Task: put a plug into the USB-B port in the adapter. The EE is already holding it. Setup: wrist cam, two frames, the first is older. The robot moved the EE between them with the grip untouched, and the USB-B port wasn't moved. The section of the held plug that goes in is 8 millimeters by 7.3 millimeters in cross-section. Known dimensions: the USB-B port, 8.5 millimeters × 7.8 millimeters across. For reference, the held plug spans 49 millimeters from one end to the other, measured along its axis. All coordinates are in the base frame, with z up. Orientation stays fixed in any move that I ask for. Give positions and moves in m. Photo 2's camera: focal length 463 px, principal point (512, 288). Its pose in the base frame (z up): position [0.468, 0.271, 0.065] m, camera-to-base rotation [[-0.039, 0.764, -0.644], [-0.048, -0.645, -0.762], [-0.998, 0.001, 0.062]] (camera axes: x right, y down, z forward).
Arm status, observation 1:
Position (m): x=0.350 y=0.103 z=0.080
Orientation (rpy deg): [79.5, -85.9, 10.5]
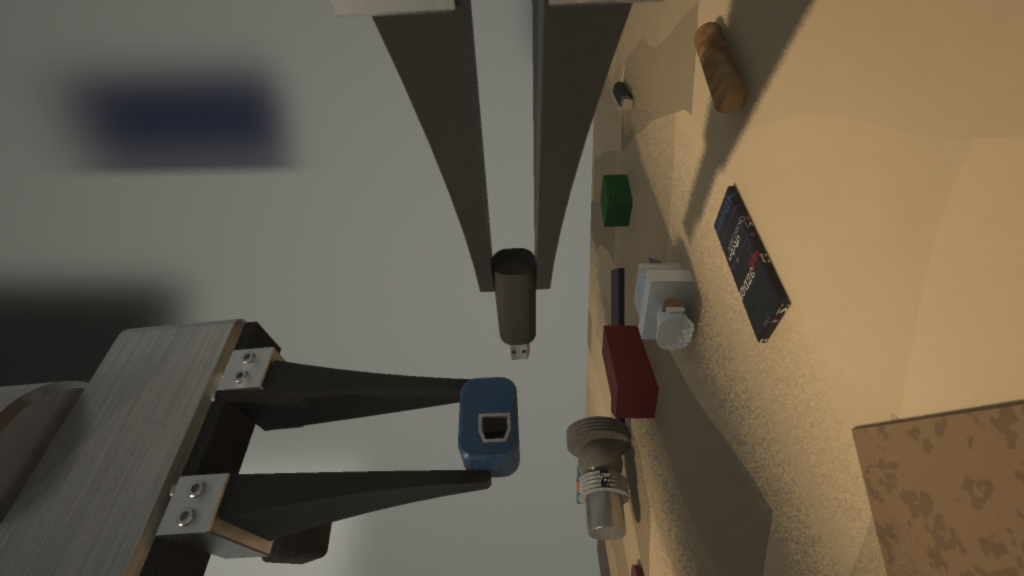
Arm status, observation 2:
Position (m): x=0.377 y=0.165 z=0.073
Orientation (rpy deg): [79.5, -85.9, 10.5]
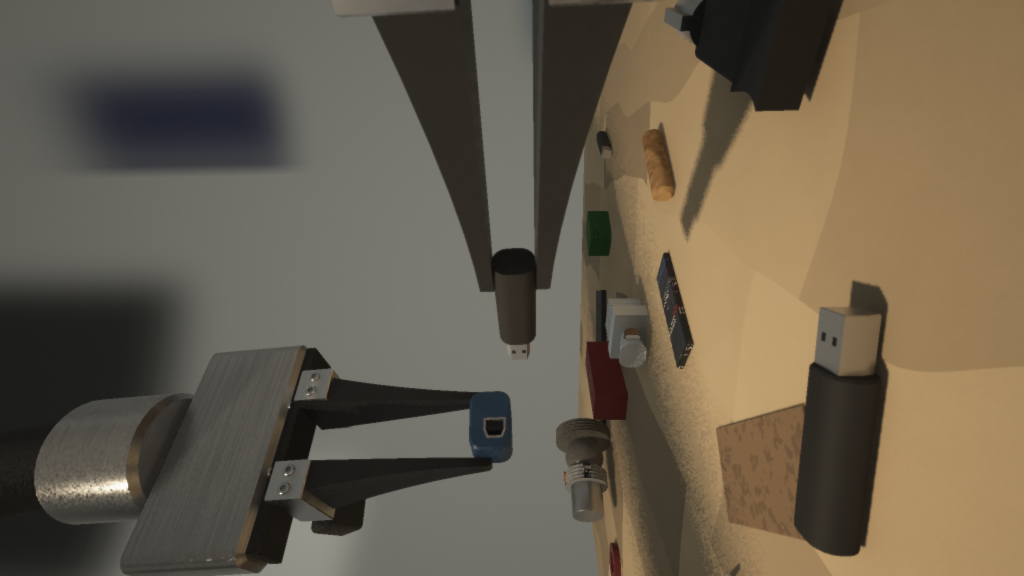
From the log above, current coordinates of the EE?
x=0.377 y=0.165 z=0.073
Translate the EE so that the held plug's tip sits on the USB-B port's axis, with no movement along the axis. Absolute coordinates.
x=0.378 y=0.165 z=0.086
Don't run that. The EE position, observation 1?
x=0.350 y=0.103 z=0.080
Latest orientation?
[79.5, -85.9, 10.5]
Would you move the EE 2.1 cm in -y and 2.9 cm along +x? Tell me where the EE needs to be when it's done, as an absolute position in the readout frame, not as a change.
x=0.406 y=0.144 z=0.073
